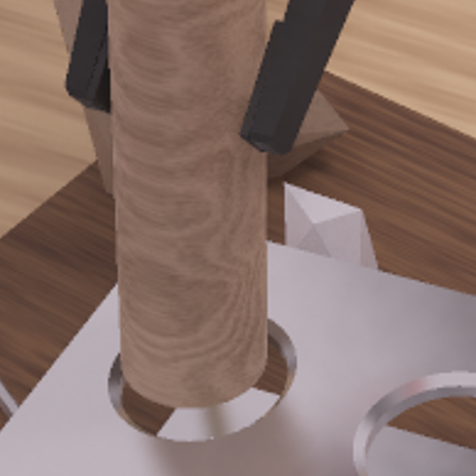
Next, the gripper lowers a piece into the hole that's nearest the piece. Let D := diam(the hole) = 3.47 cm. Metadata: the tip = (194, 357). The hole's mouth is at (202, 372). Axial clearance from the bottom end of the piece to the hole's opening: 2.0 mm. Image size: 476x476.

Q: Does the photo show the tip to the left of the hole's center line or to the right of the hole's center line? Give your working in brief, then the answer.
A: Tip at (194, 357), hole at (202, 372)
Gap along the axis ≈ 2.0 mm
Pushed straight in, it lands at (195, 364)
Its miss has a component of 5.5 px left
Scale that way ≈ 4.96 px/mm
Offset = 5.5 / 4.96 = 1.1 mm
So: Left

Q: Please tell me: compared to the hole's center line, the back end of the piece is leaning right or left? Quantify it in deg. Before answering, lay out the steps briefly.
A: Tip at (194, 357)
50 mm back along its center line: (190, 173)
If it were straight, that would be at (158, 178)
The difference has a component of 32.2 px right
At about 5.19 px/mm, that's 32.2 / 5.19 = 6.2 mm
Its back end leans asin(6.2 / 50) = 7° that way, so its tip points left
So: Right, 7 deg
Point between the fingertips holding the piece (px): (176, 125)
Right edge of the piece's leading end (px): (266, 348)
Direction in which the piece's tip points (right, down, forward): [-0.10, 0.81, 0.58]
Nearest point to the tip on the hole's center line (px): (201, 365)
